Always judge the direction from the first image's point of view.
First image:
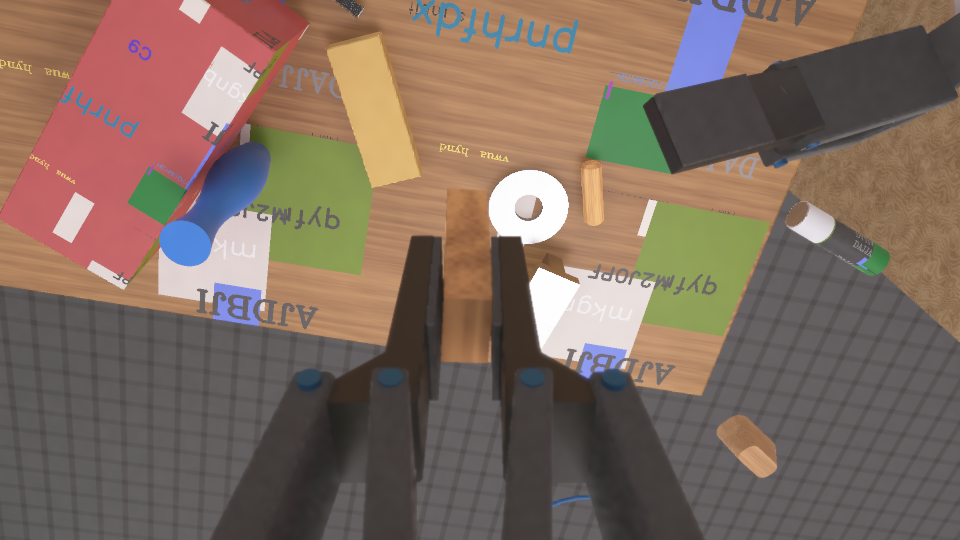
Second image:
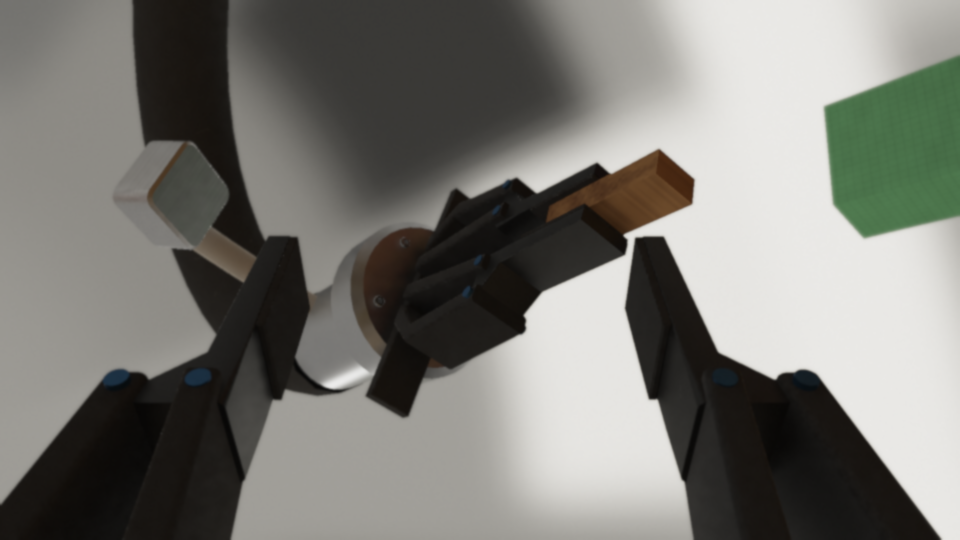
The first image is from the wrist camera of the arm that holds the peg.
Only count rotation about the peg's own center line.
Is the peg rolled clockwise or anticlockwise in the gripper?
clockwise
